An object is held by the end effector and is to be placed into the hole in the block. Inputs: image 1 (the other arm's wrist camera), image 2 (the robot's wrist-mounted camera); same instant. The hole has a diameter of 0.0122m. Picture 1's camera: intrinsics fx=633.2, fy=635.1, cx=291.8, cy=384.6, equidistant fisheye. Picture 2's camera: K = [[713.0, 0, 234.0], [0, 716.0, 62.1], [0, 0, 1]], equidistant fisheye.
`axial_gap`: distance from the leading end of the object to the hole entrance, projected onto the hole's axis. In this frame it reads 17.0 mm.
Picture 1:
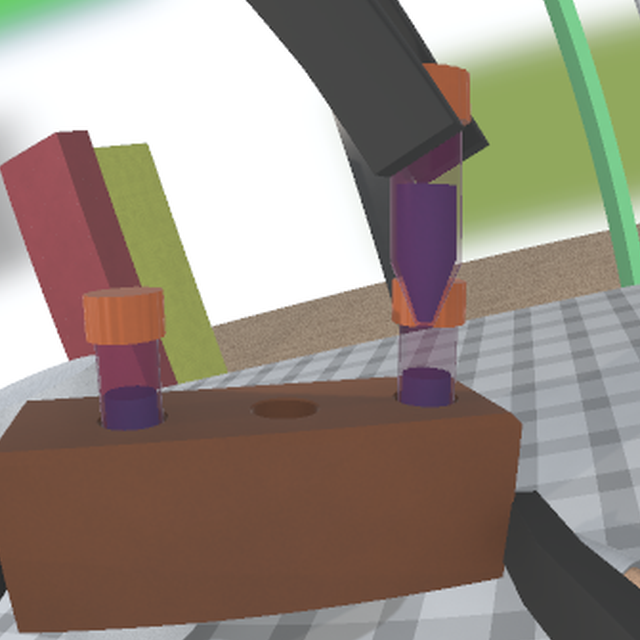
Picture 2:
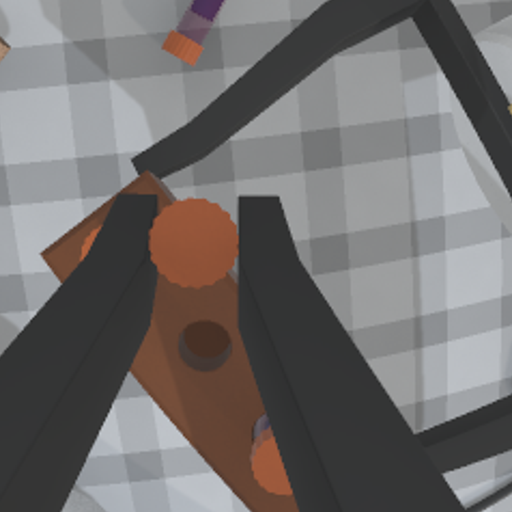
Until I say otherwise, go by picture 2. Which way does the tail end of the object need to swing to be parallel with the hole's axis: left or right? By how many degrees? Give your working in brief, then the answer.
Tip at (204, 237)
30 mm back along its center line: (197, 241)
If it were straight, that would be at (197, 241)
The difference has a component of 0.0 px right
At about 6.04 px/mm, that's 0.0 / 6.04 = 0.0 mm
Its tail end leans asin(0.0 / 30) = 0° that way
=> 0°

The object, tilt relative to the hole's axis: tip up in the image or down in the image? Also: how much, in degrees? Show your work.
Tip at (204, 237)
30 mm back along its center line: (197, 241)
If it were straight, that would be at (197, 241)
The difference has a component of 0.0 px up in the image
At about 6.01 px/mm, that's 0.0 / 6.01 = 0.0 mm
Its tail end leans asin(0.0 / 30) = 0° that way
=> 0°

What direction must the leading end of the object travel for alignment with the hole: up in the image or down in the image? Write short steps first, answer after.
Tip at (204, 237), hole at (204, 346)
Gap along the axis ≈ 17.0 mm
Pushed straight in, it lands at (207, 236)
Its miss has a component of 110.1 px up in the image
Scale that way ≈ 4.27 px/mm
Offset = 110.1 / 4.27 = 25.8 mm
=> down
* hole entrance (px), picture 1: (285, 407)
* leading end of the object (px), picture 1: (424, 326)
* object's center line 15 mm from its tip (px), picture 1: (426, 231)
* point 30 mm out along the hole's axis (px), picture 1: (282, 241)
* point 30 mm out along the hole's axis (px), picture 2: (198, 372)
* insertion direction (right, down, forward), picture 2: [0.00, 0.22, 0.97]
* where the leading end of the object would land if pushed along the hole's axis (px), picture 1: (420, 428)
